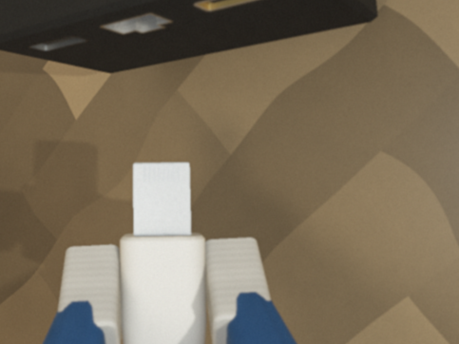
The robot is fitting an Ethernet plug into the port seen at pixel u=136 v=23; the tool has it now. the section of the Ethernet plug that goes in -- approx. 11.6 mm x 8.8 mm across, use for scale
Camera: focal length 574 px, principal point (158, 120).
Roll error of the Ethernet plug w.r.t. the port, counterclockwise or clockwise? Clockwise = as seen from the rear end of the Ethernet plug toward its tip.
Clockwise
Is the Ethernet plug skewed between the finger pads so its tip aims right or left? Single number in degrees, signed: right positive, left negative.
2.1
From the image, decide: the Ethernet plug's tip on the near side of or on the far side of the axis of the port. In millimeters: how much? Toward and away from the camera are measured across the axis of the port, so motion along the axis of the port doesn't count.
Far side, 12 mm
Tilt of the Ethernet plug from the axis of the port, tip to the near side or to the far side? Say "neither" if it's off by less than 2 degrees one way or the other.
neither
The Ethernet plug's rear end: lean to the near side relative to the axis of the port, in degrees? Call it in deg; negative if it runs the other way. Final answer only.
0.4
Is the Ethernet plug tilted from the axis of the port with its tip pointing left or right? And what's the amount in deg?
Right, 2.0 degrees
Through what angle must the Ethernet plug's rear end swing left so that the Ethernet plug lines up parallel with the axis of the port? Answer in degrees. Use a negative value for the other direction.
-2.0
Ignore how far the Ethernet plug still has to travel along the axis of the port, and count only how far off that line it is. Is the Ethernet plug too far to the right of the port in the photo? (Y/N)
Y
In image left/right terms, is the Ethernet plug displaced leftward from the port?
No
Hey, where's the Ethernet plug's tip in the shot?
(161, 163)
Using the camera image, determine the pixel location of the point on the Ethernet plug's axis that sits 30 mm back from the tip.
(163, 308)
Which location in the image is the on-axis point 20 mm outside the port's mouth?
(140, 124)
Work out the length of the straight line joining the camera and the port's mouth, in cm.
11.6 cm
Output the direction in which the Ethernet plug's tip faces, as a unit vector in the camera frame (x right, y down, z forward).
[-0.02, -0.99, 0.12]
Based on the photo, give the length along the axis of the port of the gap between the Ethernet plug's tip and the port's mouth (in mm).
27 mm
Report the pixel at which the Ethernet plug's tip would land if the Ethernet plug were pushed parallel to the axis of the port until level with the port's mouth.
(154, 38)
